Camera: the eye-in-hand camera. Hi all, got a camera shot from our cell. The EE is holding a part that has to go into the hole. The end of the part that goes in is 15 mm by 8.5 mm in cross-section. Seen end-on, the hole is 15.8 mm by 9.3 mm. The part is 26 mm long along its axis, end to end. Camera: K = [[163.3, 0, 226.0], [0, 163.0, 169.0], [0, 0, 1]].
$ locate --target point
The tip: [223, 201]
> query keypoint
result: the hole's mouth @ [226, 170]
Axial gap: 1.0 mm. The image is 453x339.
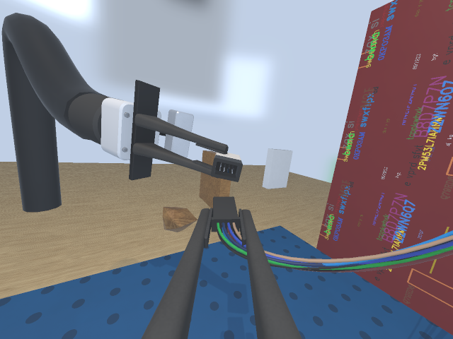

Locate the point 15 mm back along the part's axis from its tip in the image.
[224, 214]
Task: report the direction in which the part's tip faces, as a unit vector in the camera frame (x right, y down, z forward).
[-0.06, -0.36, 0.93]
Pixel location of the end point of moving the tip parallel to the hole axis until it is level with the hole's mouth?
[223, 200]
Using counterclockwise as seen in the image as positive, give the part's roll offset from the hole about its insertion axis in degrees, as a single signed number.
11
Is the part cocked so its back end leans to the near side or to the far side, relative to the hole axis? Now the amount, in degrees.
5° to the far side
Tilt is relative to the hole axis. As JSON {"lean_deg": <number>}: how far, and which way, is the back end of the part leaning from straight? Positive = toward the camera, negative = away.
{"lean_deg": -5}
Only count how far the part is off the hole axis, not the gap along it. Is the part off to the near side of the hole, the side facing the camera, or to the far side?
far
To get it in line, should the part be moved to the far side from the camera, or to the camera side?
To the camera side, 23 mm.
